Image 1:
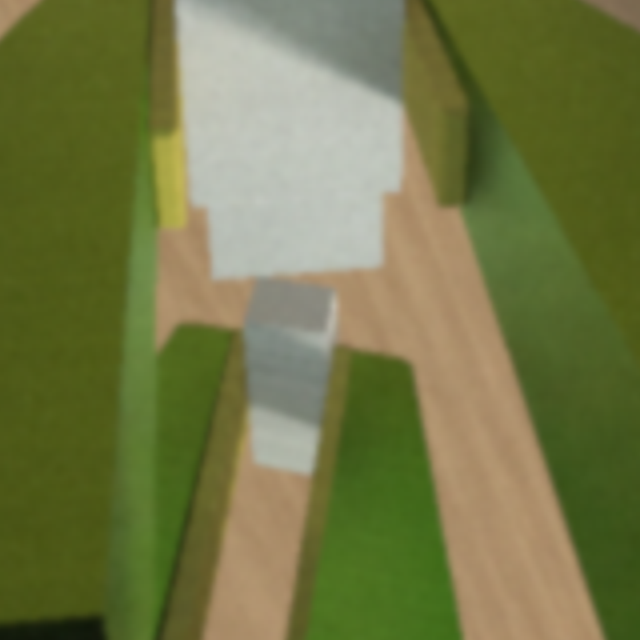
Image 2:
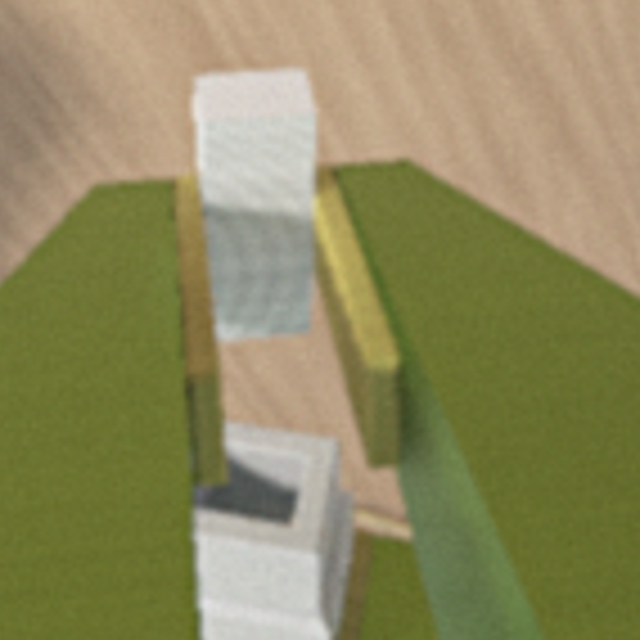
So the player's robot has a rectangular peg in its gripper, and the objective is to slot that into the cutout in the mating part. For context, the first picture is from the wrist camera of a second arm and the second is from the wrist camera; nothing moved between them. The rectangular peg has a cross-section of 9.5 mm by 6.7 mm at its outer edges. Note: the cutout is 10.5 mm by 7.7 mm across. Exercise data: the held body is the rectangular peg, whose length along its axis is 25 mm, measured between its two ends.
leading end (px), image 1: (290, 304)
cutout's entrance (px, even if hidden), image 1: (290, 227)
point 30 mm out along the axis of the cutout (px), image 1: (297, 435)
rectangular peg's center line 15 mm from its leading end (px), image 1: (294, 391)
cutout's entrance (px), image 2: (247, 481)
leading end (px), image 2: (257, 312)
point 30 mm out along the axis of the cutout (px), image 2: (240, 271)
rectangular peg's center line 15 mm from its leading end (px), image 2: (255, 189)
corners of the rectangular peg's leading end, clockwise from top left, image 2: (205, 291), (302, 284), (311, 333), (209, 341)
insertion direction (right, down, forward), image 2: [0.02, 0.80, 0.60]
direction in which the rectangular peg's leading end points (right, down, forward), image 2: [0.01, 0.84, 0.54]
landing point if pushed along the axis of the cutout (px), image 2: (259, 424)
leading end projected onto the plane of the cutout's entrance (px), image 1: (286, 183)

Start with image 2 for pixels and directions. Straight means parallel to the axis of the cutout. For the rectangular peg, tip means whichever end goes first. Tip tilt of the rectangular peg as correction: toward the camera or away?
As correction, the tip should be tilted 4° away from the camera.

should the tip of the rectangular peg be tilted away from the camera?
yes

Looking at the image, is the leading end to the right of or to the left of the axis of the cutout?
right

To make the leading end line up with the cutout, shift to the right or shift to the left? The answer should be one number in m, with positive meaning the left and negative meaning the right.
+0.0014

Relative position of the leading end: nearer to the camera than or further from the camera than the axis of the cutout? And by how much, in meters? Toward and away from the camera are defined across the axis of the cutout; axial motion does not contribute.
0.0066 m further

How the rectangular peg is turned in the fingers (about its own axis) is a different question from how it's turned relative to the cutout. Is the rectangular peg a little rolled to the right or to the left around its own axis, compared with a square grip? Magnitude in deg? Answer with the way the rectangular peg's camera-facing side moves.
0 degrees

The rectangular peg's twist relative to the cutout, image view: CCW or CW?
CCW

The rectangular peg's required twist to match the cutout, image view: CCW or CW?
CW

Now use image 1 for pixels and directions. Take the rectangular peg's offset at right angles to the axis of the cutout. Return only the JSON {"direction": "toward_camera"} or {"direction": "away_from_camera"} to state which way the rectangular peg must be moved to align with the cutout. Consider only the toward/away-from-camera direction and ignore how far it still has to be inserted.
{"direction": "toward_camera"}

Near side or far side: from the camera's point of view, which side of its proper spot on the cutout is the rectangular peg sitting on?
Far side

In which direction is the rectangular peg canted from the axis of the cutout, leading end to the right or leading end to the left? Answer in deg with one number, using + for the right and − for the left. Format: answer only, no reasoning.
0
